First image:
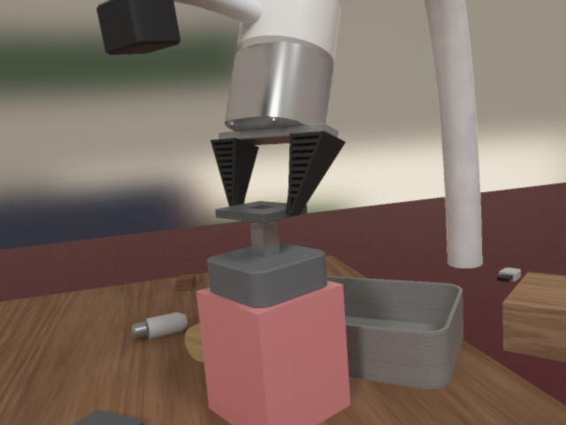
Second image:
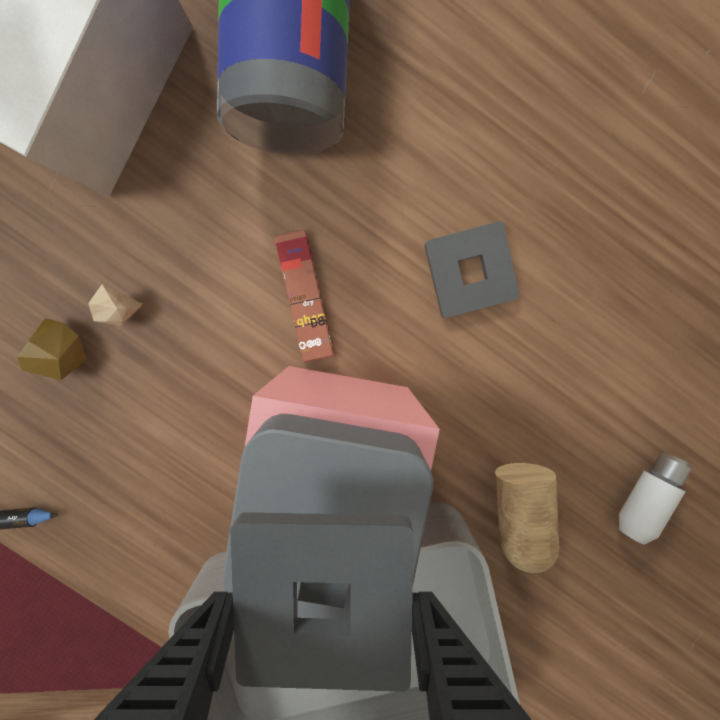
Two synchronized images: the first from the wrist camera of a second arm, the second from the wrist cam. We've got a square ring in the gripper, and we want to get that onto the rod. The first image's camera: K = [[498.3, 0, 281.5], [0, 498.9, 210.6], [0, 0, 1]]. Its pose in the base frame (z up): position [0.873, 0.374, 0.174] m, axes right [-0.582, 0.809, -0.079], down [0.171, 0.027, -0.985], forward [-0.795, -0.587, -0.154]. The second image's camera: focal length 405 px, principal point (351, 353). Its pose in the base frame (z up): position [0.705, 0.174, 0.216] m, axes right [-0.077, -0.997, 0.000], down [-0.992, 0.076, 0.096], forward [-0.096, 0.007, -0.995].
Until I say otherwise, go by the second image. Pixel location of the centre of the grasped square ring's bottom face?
(324, 593)

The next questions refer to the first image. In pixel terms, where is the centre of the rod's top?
(263, 223)

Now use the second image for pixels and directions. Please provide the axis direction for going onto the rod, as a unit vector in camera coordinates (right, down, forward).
[0.00, -0.10, 1.00]

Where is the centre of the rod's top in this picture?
(324, 582)

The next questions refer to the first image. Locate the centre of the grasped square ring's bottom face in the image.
(261, 215)

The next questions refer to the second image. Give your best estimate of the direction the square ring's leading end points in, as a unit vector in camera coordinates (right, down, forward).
[0.03, -0.12, 0.99]

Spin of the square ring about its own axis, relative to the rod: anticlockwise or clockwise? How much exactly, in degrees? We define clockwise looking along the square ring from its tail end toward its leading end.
Anticlockwise, 10.2°

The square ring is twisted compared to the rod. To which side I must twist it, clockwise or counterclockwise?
Clockwise

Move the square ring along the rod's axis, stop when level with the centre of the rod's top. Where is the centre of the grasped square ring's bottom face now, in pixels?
(325, 579)

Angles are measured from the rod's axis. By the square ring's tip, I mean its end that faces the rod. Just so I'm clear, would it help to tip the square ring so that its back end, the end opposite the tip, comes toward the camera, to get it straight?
Yes

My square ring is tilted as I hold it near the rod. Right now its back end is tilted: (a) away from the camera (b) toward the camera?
a

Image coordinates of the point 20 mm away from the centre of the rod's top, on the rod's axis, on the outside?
(318, 647)

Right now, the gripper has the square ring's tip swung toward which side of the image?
Right

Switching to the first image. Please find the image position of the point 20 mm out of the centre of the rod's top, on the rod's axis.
(260, 190)

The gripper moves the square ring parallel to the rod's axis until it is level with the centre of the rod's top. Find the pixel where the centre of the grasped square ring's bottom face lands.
(262, 223)

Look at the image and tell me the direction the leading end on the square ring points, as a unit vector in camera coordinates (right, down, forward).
[0.04, 0.99, 0.16]

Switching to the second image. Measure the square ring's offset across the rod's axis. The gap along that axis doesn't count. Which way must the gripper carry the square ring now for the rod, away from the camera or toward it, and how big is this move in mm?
Away from the camera, 0.8 mm.
